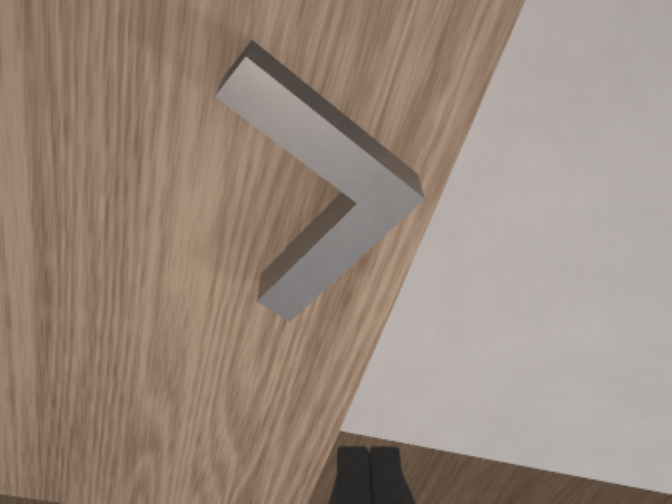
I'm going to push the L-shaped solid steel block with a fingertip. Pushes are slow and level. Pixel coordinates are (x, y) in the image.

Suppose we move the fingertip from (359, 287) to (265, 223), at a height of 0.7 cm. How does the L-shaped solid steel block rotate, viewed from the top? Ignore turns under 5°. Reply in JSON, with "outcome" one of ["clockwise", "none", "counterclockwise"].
{"outcome": "clockwise"}
